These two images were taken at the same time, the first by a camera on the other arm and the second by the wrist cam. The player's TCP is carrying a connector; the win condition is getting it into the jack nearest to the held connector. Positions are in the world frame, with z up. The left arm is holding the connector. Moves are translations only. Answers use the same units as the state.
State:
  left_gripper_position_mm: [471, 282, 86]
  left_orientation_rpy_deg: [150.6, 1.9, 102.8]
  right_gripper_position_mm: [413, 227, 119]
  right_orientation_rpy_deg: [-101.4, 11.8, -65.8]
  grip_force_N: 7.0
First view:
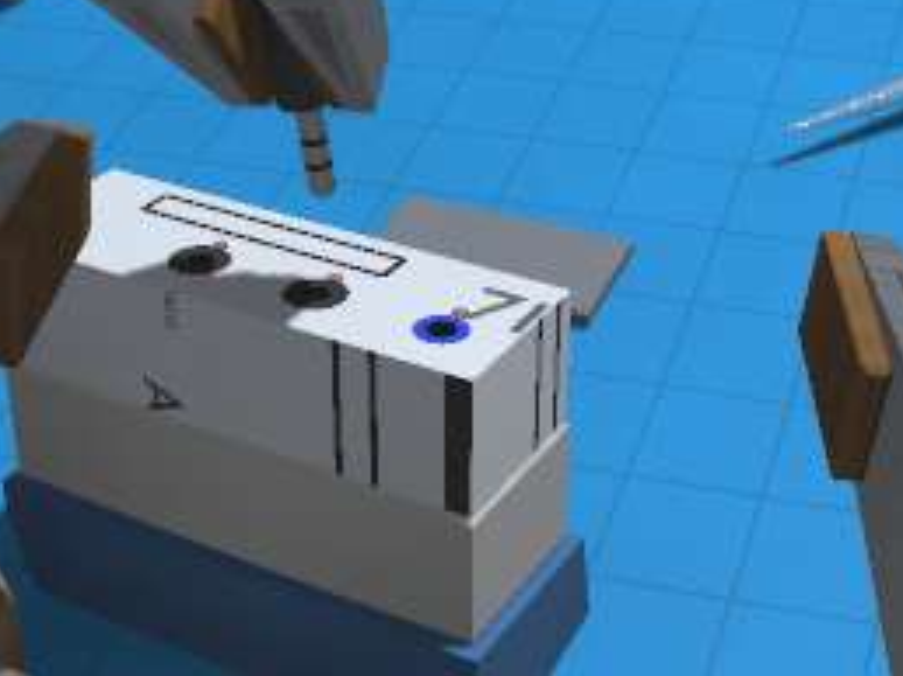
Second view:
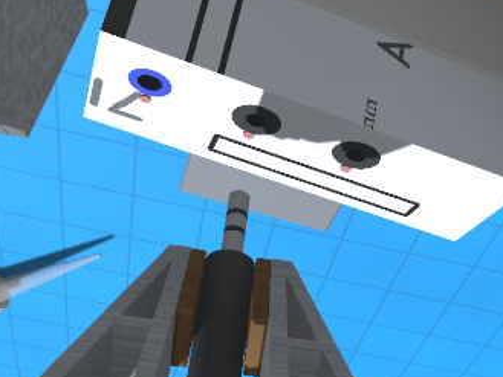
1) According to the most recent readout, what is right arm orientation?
[-101.4, 11.8, -65.8]

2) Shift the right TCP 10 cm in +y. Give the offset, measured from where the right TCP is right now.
[0, 100, 0]
